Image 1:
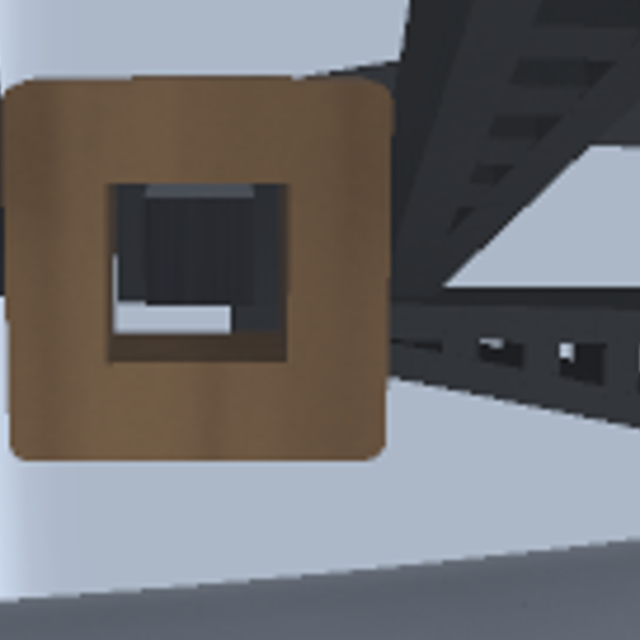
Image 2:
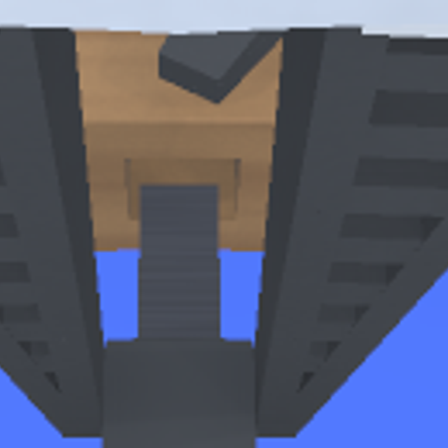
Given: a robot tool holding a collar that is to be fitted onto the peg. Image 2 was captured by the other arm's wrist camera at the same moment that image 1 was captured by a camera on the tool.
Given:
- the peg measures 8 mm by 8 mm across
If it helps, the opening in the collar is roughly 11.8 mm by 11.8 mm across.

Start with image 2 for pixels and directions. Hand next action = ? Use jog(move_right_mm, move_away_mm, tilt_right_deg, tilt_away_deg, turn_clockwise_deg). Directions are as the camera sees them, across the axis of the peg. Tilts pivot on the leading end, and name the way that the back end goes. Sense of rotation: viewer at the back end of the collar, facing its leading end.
jog(-0.4, -0.2, 0, 0, 0)

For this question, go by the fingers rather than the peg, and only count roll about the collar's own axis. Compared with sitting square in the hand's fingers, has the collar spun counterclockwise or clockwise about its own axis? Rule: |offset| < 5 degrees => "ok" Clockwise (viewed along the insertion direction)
ok
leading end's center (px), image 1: (197,249)
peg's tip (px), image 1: (199,252)
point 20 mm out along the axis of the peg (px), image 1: (200,292)
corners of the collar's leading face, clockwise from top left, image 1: (21,77), (373,77), (367,419), (27,420)
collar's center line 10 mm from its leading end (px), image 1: (197,268)
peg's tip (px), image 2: (179,202)
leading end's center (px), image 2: (182,190)
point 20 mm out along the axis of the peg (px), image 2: (179,58)
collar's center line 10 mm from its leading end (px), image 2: (182,116)
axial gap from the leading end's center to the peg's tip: 2 mm
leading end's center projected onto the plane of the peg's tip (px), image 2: (182,203)
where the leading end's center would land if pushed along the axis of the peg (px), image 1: (197,247)
